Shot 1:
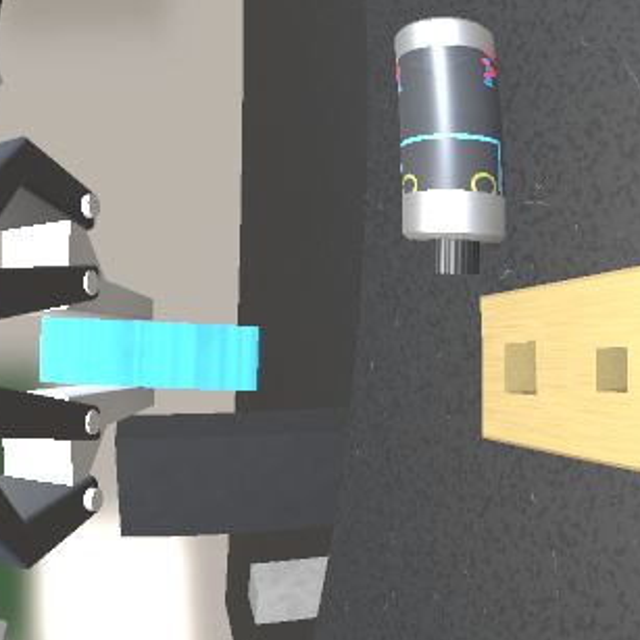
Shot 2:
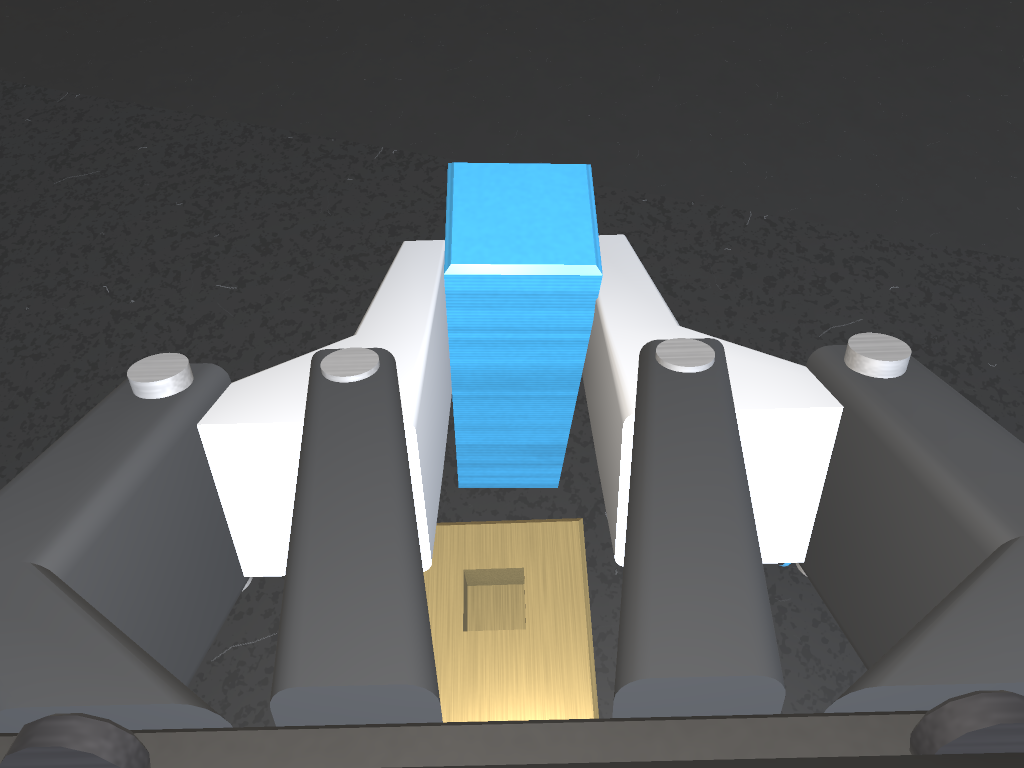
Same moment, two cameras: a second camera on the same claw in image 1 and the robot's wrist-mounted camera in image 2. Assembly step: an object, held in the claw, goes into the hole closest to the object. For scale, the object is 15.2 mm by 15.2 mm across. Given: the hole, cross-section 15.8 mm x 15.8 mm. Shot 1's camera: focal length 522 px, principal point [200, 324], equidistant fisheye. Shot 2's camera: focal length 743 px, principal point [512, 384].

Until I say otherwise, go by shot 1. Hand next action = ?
Tilt the object's tail end 3° down in the image, pivoting on its tip. Move the object 5.7 mm down in the image. Then push it straight in.
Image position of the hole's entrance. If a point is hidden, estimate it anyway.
[519, 368]
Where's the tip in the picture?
[253, 358]
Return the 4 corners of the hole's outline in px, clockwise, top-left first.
[504, 343], [535, 341], [536, 395], [504, 392]
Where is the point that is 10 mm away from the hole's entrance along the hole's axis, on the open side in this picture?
[495, 370]
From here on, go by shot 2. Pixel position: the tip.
[507, 445]
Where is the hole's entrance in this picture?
[494, 598]
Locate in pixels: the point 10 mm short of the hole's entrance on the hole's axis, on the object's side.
[492, 587]
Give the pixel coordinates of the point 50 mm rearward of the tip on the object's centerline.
[521, 224]
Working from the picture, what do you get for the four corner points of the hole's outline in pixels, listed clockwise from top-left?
[463, 569], [523, 567], [526, 629], [463, 631]
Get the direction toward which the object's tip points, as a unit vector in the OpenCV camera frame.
[-0.03, 0.52, 0.85]
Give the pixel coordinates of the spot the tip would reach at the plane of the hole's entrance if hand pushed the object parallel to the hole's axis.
[516, 598]
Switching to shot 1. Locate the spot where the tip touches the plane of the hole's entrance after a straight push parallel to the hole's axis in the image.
[519, 349]
